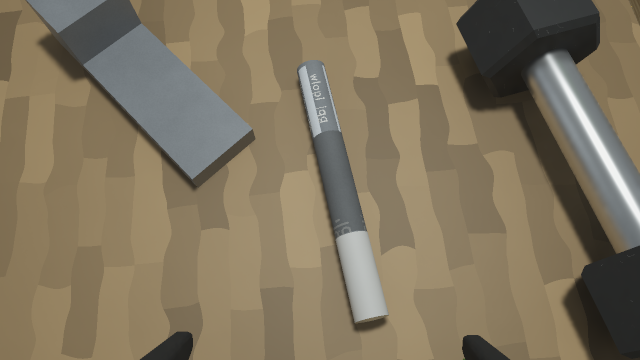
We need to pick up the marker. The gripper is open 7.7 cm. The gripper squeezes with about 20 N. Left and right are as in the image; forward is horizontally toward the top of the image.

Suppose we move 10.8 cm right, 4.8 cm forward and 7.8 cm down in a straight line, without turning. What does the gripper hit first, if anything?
The dumbbell
